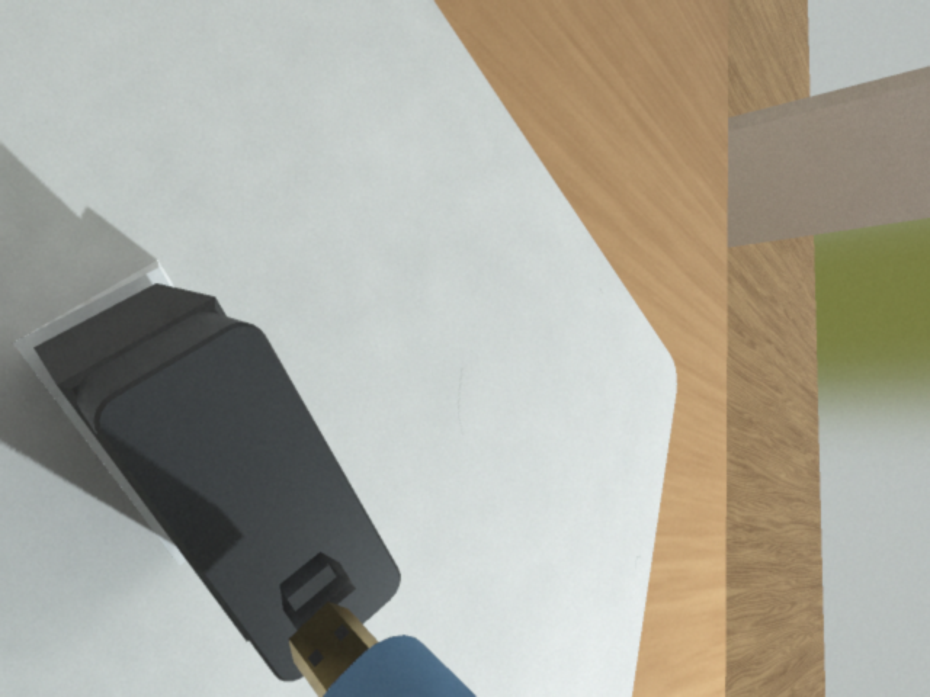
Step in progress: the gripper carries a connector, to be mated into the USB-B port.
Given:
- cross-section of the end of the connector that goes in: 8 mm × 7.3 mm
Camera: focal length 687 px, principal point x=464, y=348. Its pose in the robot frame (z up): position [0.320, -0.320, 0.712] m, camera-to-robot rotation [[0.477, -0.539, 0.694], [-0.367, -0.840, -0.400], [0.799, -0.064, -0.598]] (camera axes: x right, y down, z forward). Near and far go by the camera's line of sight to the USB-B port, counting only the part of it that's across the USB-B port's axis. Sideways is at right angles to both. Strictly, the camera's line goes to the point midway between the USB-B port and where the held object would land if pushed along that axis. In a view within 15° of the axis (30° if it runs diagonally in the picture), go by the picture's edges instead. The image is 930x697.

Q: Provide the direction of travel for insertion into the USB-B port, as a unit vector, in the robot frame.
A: [0.35, 0.00, -0.94]
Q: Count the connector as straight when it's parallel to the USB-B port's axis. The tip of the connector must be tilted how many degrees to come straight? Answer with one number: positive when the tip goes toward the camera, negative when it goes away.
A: -2°
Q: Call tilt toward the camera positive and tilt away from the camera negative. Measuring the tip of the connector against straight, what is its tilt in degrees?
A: +2°
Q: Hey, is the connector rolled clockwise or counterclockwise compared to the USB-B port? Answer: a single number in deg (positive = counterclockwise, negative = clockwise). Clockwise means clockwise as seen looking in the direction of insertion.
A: 6
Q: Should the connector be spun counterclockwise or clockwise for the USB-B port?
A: Clockwise
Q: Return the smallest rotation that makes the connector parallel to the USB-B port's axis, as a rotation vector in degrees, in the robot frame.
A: [-2, 2, -1]
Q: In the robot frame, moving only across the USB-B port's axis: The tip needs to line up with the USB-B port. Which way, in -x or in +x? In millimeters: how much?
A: +x, 2.7 mm
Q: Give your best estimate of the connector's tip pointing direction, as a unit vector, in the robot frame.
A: [0.37, 0.04, -0.93]
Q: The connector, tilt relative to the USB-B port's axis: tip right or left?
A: Right
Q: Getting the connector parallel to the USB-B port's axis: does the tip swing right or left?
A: Left
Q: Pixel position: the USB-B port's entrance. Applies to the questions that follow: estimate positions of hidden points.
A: x=314, y=590
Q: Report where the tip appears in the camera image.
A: x=324, y=637
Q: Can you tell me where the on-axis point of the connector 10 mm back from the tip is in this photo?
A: x=364, y=687
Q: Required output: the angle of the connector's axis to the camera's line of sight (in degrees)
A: 40 degrees
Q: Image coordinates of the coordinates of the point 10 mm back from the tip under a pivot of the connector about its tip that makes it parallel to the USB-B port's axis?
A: x=364, y=682
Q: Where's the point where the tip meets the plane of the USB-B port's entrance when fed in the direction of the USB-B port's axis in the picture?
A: x=296, y=606
